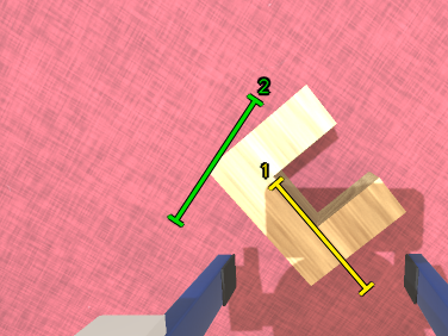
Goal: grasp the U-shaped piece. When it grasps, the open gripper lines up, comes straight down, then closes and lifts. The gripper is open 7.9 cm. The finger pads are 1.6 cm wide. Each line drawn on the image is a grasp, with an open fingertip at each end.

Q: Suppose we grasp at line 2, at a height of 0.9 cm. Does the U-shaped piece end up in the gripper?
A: No
